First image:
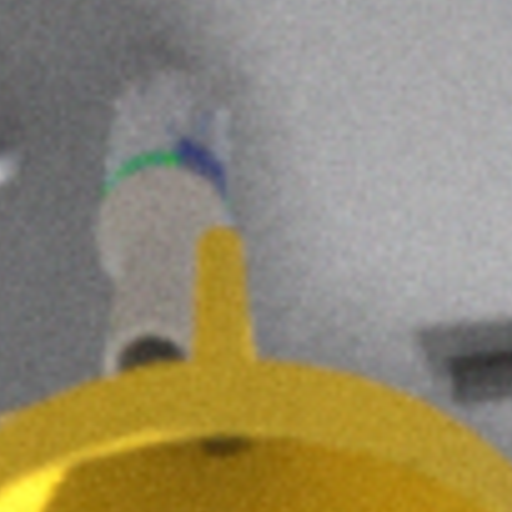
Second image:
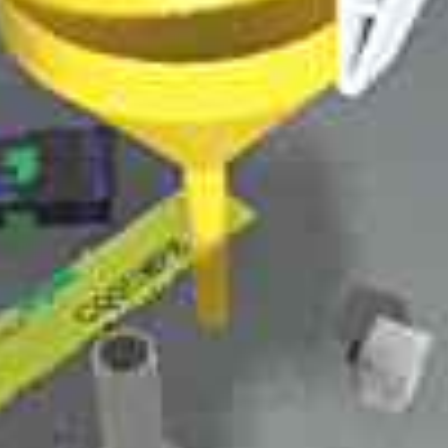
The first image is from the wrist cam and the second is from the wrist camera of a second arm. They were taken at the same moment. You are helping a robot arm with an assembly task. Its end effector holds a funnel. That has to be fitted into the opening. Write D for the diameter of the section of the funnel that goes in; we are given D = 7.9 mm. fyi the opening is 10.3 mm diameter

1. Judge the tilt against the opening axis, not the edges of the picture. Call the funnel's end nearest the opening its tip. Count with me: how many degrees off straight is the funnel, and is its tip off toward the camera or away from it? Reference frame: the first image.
2 degrees, toward the camera.

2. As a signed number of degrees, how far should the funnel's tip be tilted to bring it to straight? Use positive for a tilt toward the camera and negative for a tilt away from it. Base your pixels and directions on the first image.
-2°

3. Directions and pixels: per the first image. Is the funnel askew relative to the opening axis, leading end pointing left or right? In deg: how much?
Left, 1°

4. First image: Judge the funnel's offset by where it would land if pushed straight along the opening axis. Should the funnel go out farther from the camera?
Yes

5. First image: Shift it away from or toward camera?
Away
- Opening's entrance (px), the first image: (152, 367)
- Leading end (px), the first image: (219, 247)
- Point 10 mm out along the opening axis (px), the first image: (149, 403)
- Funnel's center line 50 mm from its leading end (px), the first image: (224, 454)
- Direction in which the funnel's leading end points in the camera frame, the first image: [-0.02, -0.50, 0.87]
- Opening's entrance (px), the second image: (123, 352)
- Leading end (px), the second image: (212, 314)
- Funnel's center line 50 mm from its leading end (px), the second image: (202, 141)
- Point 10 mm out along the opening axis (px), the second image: (119, 320)
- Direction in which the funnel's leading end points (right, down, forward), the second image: [0.01, 0.66, 0.76]
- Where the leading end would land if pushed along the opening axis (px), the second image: (212, 315)
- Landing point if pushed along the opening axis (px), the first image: (219, 246)
